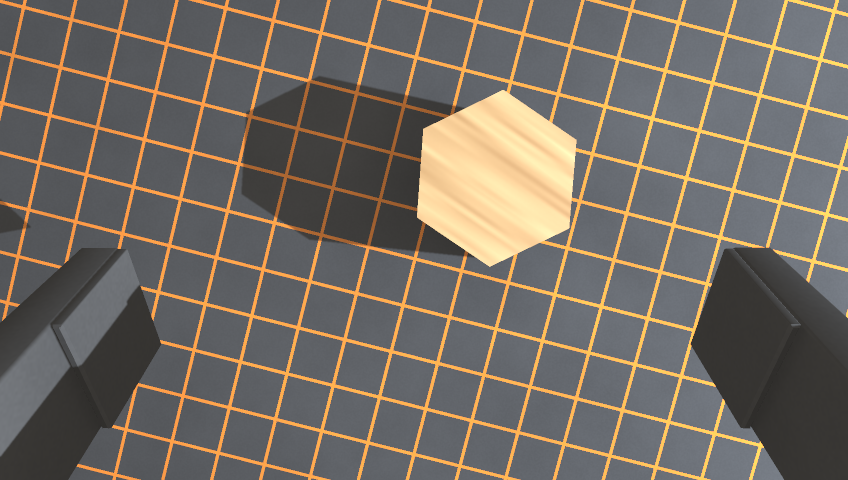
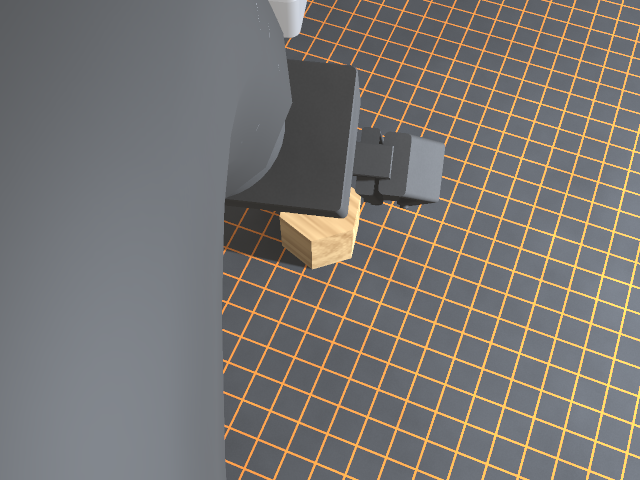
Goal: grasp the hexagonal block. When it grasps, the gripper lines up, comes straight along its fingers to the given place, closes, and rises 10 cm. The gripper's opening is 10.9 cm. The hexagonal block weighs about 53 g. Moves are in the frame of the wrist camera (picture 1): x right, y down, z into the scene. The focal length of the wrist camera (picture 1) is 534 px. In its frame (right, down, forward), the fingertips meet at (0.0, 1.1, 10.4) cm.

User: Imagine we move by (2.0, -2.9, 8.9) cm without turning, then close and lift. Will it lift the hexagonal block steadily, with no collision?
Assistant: Yes.

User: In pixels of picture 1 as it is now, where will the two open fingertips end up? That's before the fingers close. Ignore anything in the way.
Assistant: (329, 192) and (630, 191)

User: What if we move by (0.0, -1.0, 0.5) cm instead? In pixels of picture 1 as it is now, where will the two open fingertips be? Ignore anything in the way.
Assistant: (159, 246) and (695, 246)

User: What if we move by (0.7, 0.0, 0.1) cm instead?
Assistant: (181, 298) and (736, 297)

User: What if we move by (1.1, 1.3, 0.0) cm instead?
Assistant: (200, 367) and (759, 367)

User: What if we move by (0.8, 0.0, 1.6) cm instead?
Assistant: (219, 290) and (702, 290)

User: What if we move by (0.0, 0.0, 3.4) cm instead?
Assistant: (214, 284) and (636, 284)

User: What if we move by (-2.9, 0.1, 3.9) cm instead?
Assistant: (112, 287) and (518, 287)
